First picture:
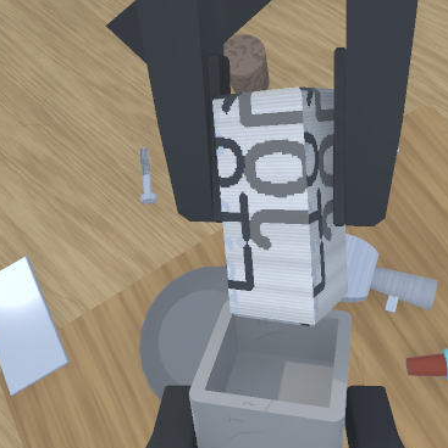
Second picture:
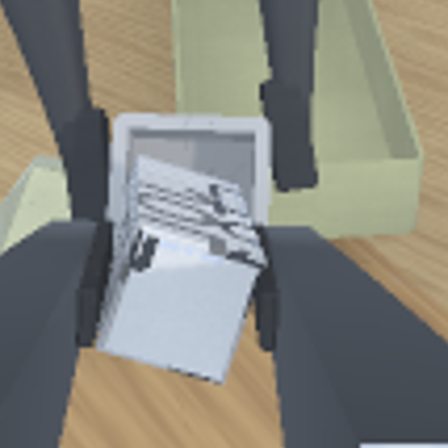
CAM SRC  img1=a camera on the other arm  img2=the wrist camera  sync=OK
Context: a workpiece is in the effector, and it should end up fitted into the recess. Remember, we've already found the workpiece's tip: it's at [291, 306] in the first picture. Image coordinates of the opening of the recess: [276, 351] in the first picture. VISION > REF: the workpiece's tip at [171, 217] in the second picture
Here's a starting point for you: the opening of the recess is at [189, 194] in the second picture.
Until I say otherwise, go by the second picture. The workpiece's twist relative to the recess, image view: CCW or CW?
CW
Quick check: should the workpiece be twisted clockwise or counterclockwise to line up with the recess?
counterclockwise
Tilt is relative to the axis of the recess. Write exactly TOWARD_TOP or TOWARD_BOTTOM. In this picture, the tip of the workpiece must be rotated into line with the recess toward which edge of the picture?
TOWARD_BOTTOM
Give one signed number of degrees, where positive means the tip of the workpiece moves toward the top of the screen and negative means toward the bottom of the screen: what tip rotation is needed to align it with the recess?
-19.8
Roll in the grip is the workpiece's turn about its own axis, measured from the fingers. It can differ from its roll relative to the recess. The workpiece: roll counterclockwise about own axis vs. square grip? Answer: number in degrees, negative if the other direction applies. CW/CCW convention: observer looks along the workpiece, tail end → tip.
-16.4
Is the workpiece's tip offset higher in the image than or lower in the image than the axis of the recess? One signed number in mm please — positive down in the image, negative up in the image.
4.1
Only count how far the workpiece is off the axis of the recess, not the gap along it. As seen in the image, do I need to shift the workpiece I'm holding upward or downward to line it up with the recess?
upward
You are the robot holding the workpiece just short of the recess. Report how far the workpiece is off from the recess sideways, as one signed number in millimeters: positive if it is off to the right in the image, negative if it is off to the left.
-2.3 mm
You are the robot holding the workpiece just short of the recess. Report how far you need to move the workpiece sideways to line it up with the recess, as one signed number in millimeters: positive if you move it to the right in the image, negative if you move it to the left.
+2.3 mm
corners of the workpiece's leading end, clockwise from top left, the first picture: [236, 316], [274, 289], [343, 297], [312, 326]
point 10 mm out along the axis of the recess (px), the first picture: [275, 309]
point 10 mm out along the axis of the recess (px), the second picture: [186, 188]
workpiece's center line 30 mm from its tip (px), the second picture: [179, 285]
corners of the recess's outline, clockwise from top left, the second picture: [128, 128], [255, 132], [252, 263], [119, 259]
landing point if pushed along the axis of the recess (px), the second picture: [174, 220]
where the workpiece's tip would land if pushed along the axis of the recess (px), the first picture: [291, 336]
